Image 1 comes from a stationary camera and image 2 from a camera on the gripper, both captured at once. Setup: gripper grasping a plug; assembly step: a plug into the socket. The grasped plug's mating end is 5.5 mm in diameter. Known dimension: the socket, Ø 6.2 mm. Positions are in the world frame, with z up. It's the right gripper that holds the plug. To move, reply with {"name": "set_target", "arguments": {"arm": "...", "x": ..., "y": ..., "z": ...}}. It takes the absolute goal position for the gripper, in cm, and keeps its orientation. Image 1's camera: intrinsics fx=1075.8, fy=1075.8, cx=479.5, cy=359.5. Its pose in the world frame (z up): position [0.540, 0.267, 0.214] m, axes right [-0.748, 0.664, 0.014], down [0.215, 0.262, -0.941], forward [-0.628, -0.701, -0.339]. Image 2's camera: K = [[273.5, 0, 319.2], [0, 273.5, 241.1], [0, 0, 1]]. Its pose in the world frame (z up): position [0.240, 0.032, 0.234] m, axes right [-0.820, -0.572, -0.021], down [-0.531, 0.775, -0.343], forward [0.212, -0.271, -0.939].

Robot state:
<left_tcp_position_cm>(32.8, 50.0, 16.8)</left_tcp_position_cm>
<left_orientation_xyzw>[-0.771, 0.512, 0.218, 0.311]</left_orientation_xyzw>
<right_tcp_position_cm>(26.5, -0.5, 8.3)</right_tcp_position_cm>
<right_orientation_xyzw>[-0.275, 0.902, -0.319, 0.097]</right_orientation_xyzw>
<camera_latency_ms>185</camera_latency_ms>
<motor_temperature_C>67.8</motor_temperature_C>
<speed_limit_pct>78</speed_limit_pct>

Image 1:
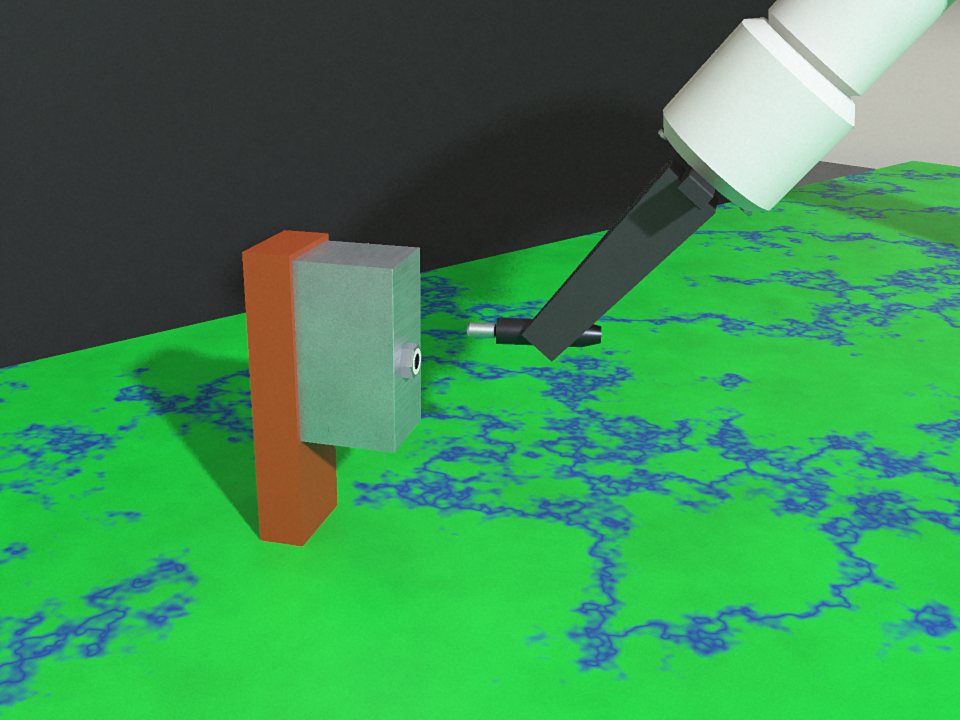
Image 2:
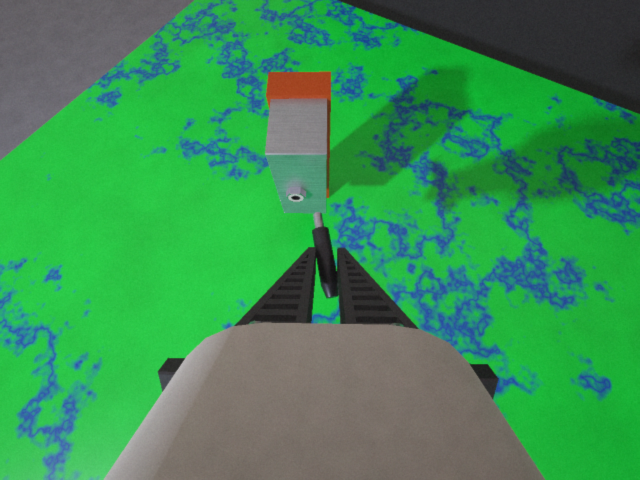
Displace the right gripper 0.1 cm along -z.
{"name": "set_target", "arguments": {"arm": "right", "x": 26.5, "y": -0.5, "z": 8.2}}
